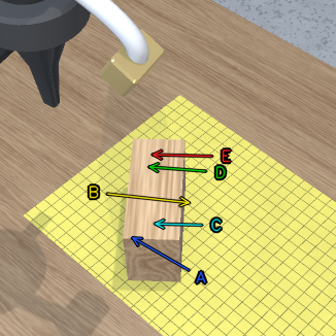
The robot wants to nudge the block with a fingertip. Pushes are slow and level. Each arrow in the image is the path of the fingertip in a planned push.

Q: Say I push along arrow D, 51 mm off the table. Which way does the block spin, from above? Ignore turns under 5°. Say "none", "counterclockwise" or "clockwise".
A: counterclockwise
